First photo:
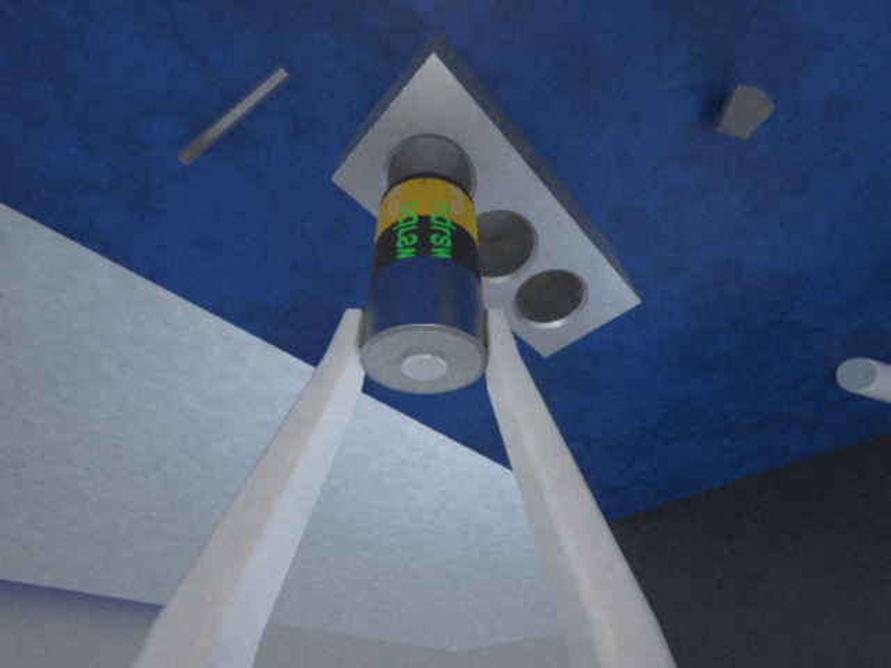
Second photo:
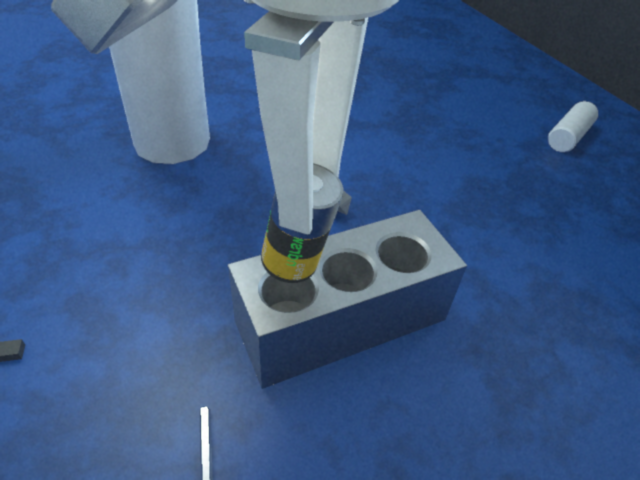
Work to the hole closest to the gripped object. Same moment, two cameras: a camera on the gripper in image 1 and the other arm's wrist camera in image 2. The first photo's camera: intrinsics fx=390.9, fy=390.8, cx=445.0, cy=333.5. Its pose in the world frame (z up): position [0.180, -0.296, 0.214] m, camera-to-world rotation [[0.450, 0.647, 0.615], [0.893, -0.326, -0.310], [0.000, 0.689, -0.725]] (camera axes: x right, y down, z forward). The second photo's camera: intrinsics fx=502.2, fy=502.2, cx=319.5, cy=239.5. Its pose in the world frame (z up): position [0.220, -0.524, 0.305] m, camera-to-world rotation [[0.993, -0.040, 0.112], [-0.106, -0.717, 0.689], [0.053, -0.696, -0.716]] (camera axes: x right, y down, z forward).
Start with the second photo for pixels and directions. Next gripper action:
Tilt the gripped object's tail end 9.7° to the left and 3.1° further from the camera, pivoting on its tip. Then guide it straight in.
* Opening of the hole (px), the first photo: [429, 184]
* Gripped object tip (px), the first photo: [427, 215]
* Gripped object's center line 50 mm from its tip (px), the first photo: [425, 330]
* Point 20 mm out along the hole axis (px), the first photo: [427, 207]
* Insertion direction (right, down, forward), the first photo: [0.00, -0.69, 0.72]
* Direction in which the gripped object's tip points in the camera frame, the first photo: [-0.01, -0.81, 0.59]
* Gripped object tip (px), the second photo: [289, 260]
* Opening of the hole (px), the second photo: [288, 288]
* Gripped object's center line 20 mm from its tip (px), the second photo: [295, 238]
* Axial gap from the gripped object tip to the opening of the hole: 25.5 mm
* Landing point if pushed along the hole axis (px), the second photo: [288, 287]
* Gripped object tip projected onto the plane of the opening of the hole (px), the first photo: [429, 185]
